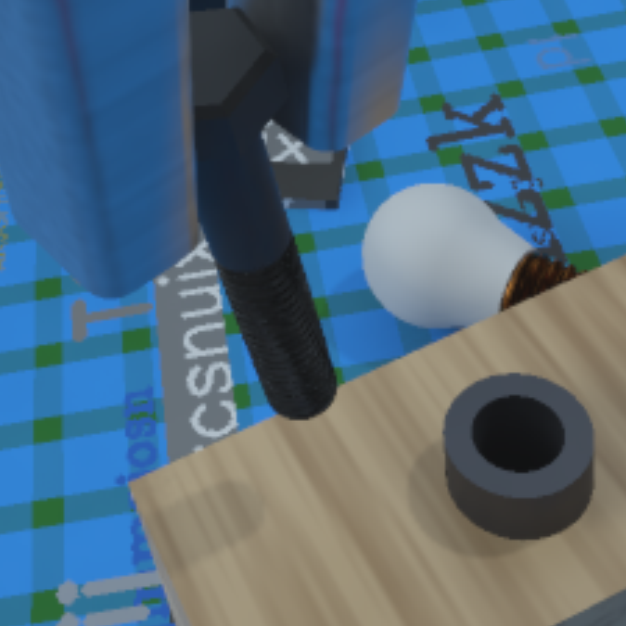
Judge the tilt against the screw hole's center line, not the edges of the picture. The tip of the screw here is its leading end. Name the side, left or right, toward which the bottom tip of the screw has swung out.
right

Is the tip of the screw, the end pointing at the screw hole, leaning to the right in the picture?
Yes

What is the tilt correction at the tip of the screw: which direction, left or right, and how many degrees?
Left, 4°

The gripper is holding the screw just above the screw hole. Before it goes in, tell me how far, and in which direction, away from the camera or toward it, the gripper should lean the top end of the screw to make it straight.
5 degrees, away from the camera

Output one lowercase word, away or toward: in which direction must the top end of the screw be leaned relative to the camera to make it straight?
away

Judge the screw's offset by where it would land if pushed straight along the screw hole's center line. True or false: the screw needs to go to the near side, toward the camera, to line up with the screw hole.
True

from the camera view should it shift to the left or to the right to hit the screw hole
to the right

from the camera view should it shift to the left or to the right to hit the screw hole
to the right

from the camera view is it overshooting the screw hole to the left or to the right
to the left
